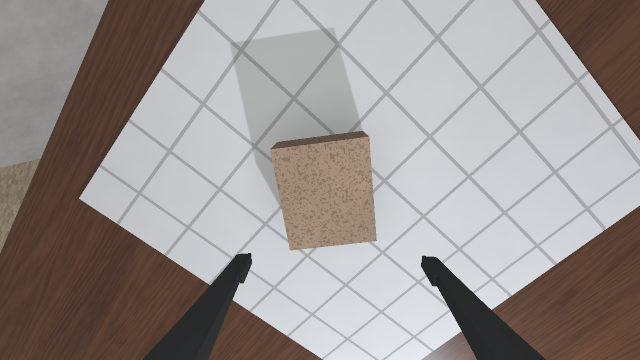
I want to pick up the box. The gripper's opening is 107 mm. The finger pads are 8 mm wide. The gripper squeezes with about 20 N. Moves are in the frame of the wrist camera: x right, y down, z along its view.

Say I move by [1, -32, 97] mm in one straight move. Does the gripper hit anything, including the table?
Yes.

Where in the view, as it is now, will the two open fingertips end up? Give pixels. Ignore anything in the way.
[278, 197] and [384, 198]

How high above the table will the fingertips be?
-23 mm
